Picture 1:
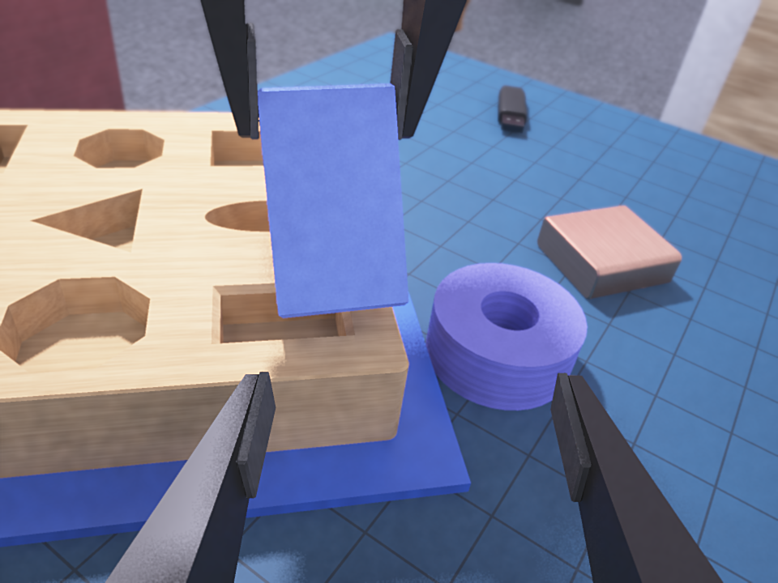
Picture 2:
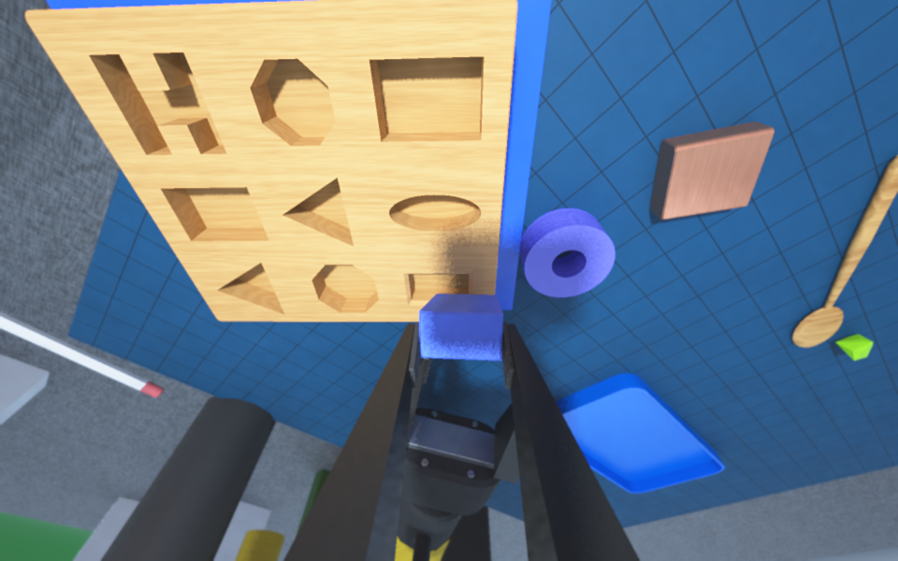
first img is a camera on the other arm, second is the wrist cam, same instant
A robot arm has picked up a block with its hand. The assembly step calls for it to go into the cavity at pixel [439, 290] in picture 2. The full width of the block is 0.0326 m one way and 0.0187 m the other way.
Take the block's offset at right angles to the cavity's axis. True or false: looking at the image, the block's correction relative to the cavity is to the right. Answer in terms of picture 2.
False

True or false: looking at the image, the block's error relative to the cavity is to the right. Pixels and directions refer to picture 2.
True

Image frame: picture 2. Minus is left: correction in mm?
-15.1 mm

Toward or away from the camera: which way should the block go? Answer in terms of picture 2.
Toward the camera

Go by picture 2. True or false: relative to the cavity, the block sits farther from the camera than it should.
True

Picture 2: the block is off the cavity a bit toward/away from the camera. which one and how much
away, 7.8 mm

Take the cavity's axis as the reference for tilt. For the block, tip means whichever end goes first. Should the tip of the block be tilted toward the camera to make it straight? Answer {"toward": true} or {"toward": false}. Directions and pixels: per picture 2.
{"toward": true}

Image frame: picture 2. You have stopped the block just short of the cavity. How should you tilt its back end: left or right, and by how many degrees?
Right, 4°
